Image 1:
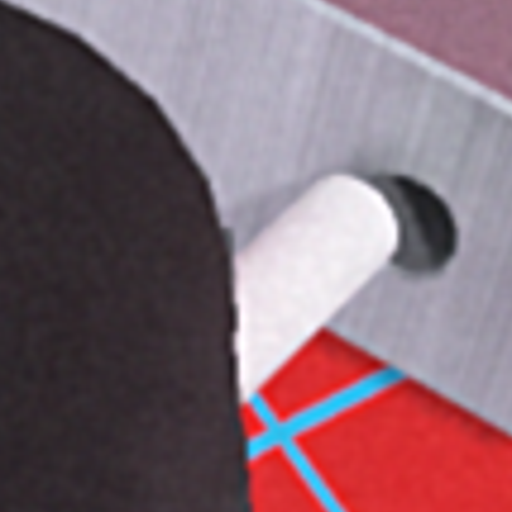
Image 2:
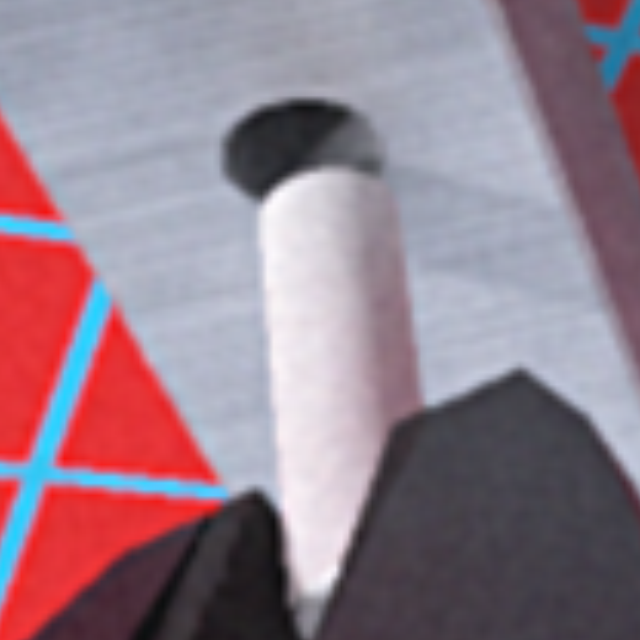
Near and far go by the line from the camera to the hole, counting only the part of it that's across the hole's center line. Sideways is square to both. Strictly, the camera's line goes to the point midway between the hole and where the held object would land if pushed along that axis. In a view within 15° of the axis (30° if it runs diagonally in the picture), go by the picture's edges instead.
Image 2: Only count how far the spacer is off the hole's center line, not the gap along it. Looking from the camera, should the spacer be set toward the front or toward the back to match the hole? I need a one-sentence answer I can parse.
It should be set toward the front.
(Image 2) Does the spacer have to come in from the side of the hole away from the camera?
Yes
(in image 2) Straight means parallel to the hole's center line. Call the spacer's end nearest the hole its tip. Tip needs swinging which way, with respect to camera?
Toward the camera.
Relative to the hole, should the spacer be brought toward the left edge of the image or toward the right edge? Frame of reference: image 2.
It should be brought toward the left edge.
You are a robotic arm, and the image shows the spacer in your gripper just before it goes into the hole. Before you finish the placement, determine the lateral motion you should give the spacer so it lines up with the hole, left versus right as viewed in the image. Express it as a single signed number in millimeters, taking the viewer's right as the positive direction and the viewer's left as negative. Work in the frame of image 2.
-1.1 mm
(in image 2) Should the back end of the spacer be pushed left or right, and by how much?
Left, 3°
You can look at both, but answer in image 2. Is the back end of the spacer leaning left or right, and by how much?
Right, 3°
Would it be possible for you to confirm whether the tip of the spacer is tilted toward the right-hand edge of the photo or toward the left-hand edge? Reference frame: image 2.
It is tilted toward the left-hand edge.
